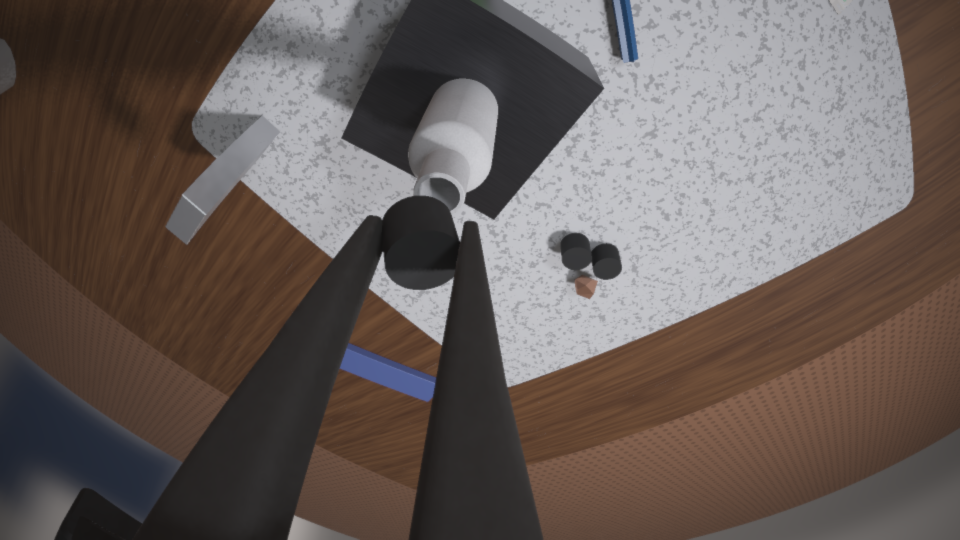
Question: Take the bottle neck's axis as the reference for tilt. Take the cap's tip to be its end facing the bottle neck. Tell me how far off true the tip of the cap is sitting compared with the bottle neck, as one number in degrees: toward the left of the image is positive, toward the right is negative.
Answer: 17°
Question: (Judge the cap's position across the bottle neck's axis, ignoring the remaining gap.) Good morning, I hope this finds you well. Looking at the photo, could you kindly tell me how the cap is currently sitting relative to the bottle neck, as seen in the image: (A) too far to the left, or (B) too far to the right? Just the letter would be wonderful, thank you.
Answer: A
